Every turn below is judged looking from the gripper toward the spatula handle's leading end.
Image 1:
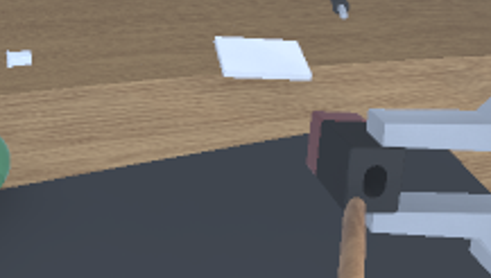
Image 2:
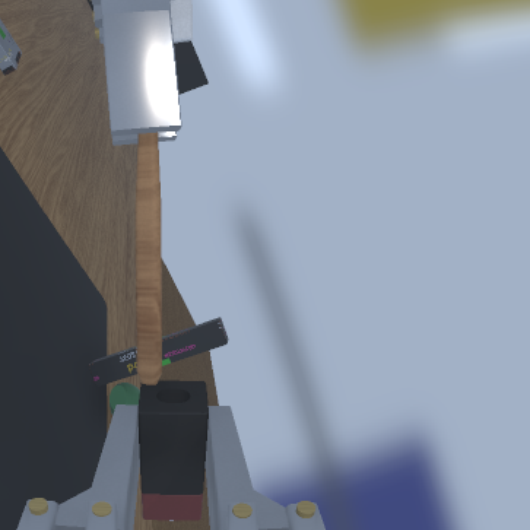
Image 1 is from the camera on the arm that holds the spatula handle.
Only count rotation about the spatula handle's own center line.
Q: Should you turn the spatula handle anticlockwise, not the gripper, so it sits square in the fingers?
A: yes
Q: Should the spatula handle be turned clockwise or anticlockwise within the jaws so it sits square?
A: anticlockwise
